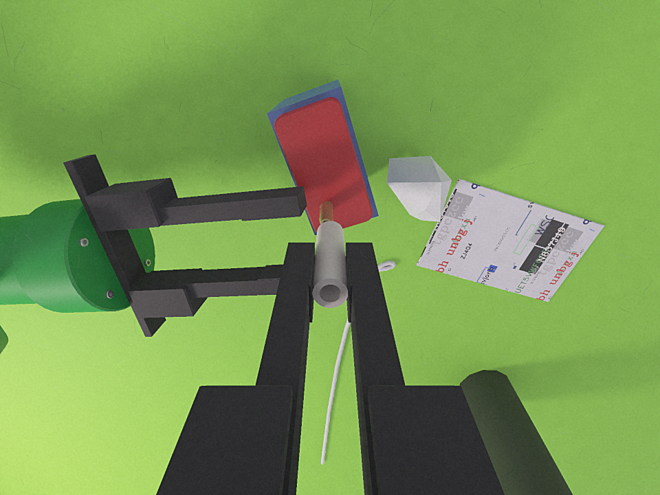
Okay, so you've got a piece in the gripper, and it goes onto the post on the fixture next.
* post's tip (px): (326, 223)
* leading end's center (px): (330, 232)
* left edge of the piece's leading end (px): (317, 232)
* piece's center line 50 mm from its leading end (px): (330, 291)
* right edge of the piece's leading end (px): (343, 232)
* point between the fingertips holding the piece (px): (330, 259)
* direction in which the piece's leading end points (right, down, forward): [0.00, -0.47, 0.88]
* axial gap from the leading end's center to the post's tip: 11 mm
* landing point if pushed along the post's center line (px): (330, 223)
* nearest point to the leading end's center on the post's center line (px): (325, 232)

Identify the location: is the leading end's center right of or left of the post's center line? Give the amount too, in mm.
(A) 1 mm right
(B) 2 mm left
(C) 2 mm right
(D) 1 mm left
C

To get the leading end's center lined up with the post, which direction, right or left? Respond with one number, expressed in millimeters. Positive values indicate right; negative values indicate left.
-2

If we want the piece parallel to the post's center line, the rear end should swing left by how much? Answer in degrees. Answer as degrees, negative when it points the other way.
0
